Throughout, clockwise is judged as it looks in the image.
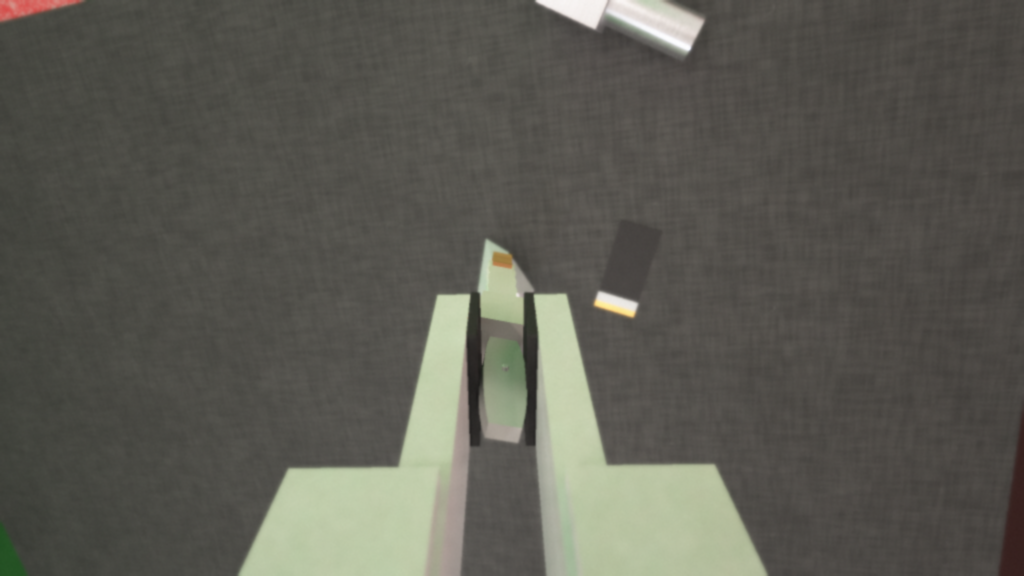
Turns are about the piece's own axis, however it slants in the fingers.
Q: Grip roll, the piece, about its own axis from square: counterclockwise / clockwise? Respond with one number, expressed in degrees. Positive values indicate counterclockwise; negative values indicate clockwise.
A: -12.1
